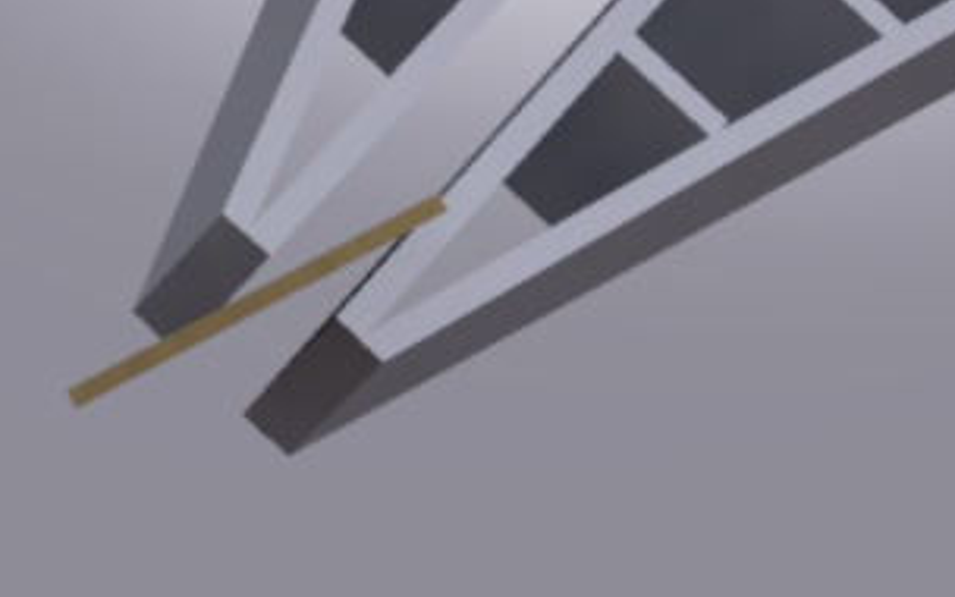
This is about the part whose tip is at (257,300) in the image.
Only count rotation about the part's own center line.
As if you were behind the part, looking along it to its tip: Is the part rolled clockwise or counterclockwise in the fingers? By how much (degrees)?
Counterclockwise, 19°
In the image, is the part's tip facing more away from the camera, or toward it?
Toward
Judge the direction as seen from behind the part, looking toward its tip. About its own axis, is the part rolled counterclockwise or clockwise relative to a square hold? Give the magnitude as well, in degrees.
Counterclockwise, 19°
